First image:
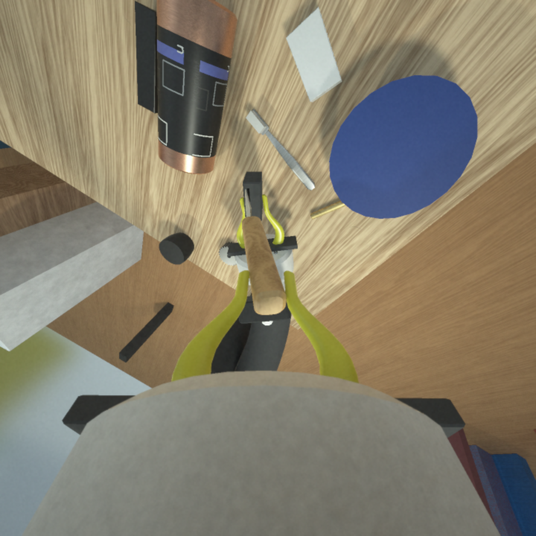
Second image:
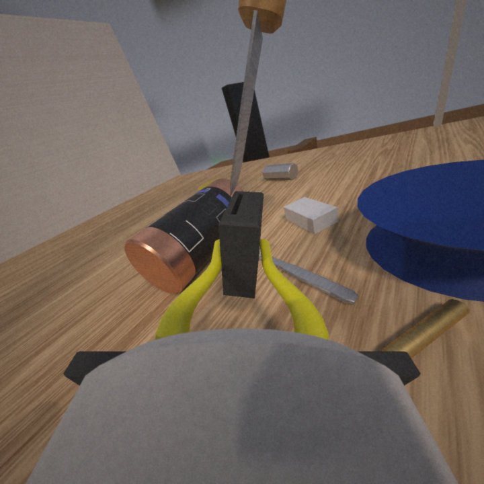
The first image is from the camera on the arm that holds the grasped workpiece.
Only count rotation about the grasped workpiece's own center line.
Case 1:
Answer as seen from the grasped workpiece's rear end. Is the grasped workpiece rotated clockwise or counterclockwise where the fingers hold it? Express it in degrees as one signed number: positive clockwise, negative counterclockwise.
0
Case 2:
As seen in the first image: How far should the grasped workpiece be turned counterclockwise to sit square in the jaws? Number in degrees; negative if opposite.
0
